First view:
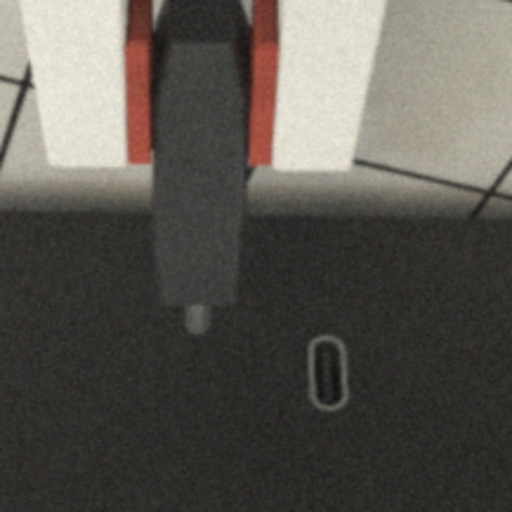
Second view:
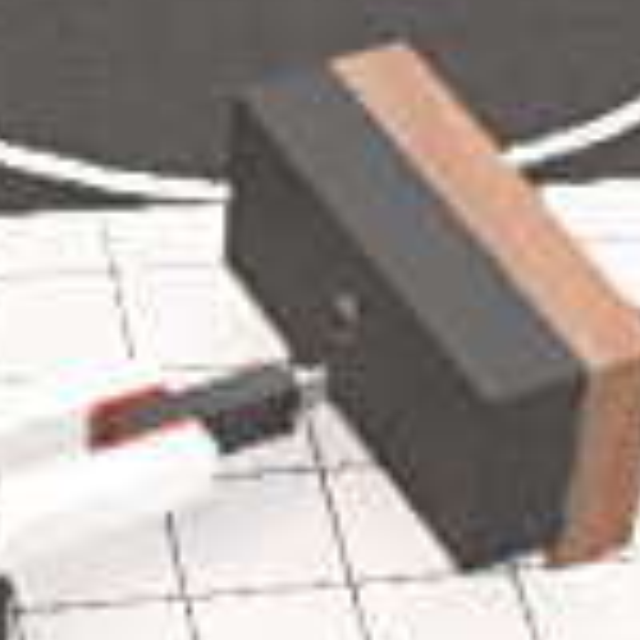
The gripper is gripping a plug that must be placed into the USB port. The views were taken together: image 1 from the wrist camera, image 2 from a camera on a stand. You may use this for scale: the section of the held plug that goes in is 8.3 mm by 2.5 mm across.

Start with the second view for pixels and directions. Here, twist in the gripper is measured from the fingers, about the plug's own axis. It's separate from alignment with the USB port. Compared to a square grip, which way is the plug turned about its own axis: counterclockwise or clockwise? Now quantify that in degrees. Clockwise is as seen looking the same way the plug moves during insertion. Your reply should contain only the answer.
0°

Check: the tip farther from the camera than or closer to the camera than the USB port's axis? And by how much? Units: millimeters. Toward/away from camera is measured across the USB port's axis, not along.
9.8 mm closer

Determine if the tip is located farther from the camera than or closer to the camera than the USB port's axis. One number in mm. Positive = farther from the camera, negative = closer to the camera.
-9.8
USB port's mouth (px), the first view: (327, 372)
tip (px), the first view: (197, 302)
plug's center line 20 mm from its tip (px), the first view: (199, 175)
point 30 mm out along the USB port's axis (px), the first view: (352, 195)
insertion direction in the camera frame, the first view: [-0.01, 0.62, 0.79]
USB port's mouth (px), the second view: (344, 316)
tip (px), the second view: (323, 385)
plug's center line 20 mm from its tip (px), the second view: (221, 416)
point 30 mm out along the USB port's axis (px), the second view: (194, 360)
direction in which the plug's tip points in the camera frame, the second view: [0.85, -0.24, 0.47]
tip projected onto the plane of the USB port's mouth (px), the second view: (383, 367)
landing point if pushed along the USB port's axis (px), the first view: (196, 367)

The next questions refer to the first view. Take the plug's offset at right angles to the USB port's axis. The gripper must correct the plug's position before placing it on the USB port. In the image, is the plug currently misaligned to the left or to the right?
To the left
